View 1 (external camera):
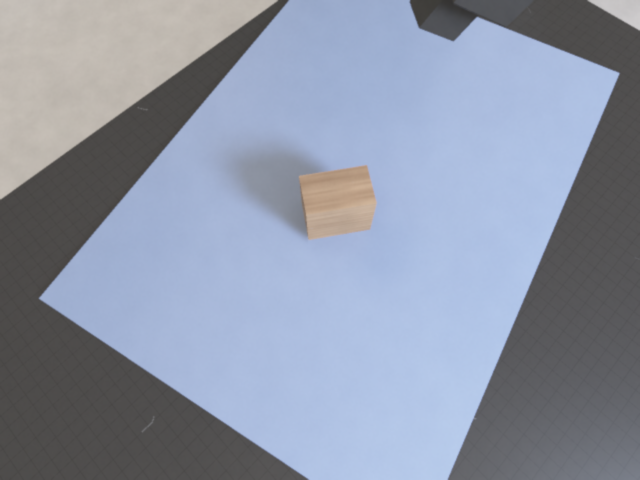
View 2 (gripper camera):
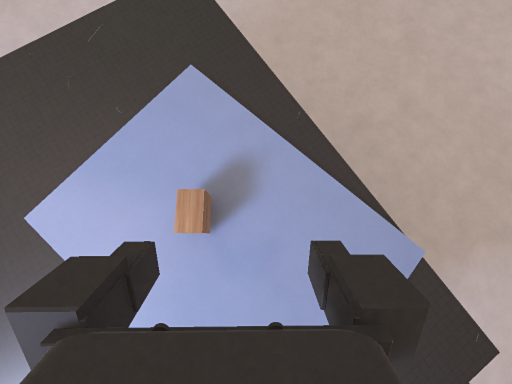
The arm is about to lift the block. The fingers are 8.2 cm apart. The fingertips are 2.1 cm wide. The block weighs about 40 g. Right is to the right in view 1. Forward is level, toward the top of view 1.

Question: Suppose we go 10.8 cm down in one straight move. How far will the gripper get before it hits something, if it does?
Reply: All the way
